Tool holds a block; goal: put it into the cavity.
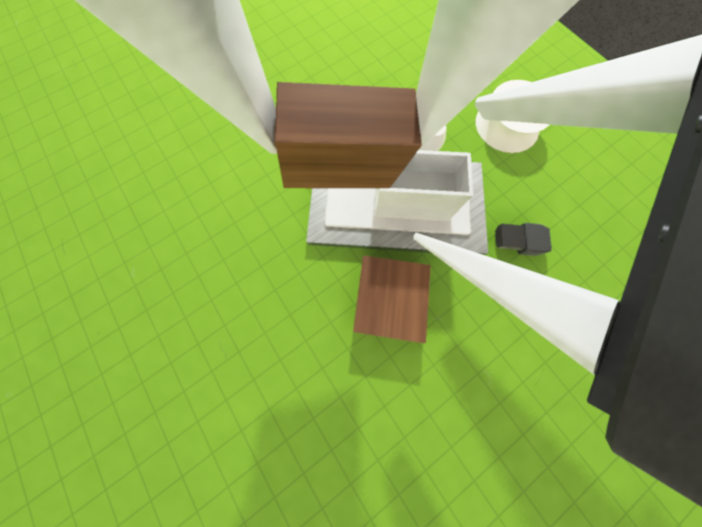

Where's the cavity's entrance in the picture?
(425, 171)
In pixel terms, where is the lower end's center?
(336, 166)
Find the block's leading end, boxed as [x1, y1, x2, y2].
[284, 144, 388, 188]
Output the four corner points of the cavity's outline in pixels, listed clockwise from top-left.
(384, 151), (467, 155), (469, 192), (383, 187)
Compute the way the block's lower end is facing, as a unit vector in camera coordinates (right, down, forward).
[-0.13, 0.30, 0.95]
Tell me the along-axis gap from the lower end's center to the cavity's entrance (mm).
39.2 mm
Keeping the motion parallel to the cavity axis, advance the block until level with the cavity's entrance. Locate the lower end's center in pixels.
(340, 195)
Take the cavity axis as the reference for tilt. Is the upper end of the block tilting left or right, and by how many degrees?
Right, 9 degrees
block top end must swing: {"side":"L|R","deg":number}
{"side":"L","deg":9}
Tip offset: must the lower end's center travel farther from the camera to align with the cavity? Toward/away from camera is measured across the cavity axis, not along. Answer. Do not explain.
yes
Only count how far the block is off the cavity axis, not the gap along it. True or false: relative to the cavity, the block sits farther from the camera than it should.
False
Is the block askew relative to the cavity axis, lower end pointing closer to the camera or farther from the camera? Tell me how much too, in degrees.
farther, 1°
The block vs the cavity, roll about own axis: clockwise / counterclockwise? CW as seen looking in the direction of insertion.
counterclockwise
